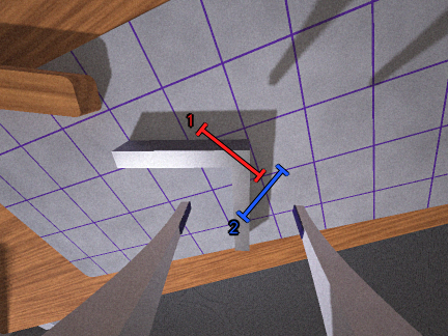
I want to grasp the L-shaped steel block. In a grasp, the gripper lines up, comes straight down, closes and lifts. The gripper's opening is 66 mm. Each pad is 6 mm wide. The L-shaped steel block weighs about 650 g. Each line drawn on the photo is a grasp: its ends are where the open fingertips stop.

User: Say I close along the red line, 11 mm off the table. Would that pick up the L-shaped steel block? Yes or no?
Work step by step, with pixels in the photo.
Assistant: Open fingertips: (201, 129) and (259, 175)
Way in: clear.
The fingers overlap it by 14 mm from their tips.
They meet a corner or a slope.
That's too steep for friction to hold.
Answer: No
